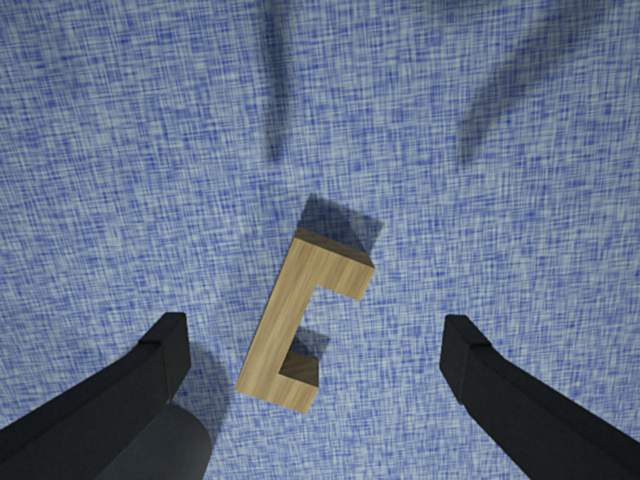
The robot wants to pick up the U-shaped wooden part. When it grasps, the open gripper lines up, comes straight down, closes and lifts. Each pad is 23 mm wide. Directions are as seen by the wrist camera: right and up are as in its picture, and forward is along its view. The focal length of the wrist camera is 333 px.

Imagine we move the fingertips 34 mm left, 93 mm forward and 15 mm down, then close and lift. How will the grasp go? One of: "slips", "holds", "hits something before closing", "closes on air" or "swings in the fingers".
holds
